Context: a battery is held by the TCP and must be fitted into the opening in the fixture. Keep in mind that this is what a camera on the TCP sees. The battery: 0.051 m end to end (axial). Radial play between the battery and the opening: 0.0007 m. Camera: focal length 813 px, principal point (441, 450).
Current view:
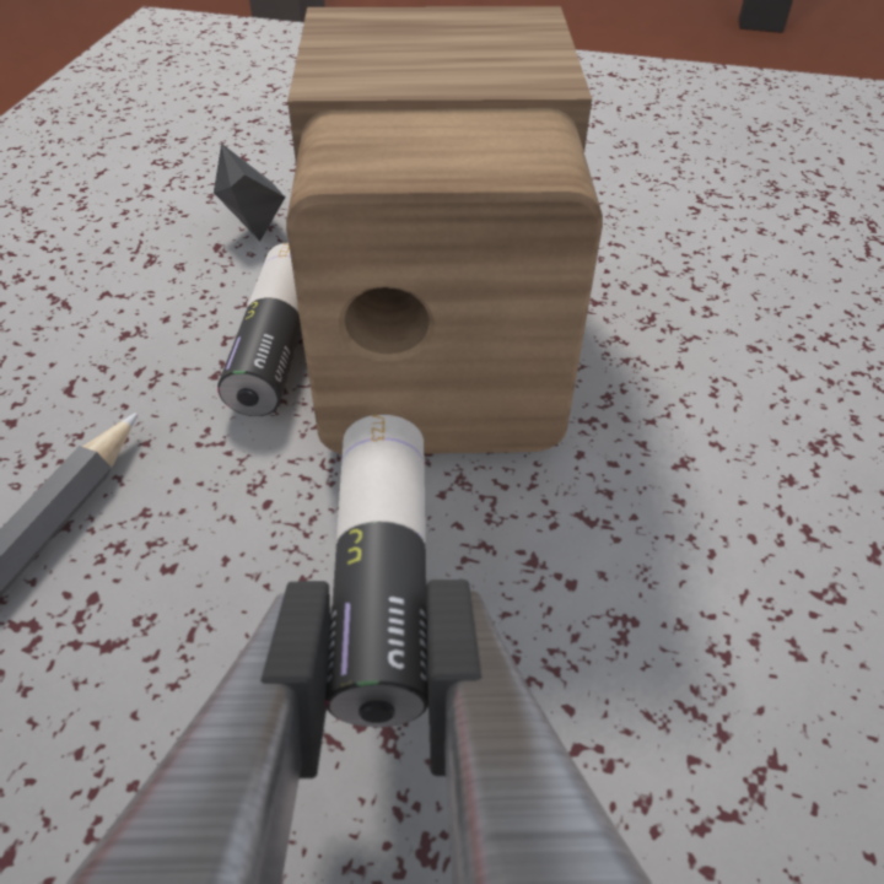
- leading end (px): (383, 441)
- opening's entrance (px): (386, 325)
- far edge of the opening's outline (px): (386, 357)
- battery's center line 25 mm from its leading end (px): (380, 556)
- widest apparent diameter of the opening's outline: 85 px
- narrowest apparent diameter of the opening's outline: 66 px
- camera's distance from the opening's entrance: 15.3 cm
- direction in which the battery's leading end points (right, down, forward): [-0.03, -0.74, 0.67]
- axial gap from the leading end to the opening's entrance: 19.5 mm
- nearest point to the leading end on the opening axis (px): (385, 398)
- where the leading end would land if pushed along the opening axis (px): (385, 368)
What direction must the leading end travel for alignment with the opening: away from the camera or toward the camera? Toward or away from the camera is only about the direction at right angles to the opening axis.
toward
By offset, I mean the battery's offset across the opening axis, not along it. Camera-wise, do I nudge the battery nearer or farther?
nearer
